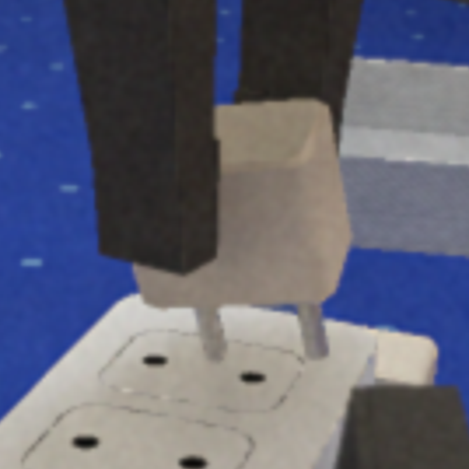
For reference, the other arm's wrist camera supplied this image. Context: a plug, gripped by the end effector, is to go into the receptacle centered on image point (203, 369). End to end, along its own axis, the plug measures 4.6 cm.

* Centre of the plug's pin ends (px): [266, 356]
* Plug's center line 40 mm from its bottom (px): [224, 162]
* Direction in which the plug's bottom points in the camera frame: [0.23, 0.75, 0.62]
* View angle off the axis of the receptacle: 64°
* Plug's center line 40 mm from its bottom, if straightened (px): [277, 145]
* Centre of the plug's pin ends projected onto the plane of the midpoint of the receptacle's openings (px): [265, 376]
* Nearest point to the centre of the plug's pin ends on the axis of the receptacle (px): [203, 348]

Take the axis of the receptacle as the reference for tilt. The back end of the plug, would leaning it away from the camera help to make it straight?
Yes

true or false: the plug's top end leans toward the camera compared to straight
true

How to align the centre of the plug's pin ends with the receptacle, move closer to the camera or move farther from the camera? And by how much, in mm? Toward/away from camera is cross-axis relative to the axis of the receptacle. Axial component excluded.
Farther, 2 mm

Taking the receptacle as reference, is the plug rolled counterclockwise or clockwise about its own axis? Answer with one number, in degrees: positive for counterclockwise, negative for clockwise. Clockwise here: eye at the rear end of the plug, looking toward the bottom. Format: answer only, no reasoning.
3

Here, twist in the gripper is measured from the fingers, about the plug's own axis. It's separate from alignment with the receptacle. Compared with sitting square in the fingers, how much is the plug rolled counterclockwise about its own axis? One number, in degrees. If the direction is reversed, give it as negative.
16

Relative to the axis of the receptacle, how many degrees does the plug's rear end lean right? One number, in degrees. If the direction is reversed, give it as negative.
-13

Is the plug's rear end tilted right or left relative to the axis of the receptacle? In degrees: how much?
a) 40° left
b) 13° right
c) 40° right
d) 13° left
d
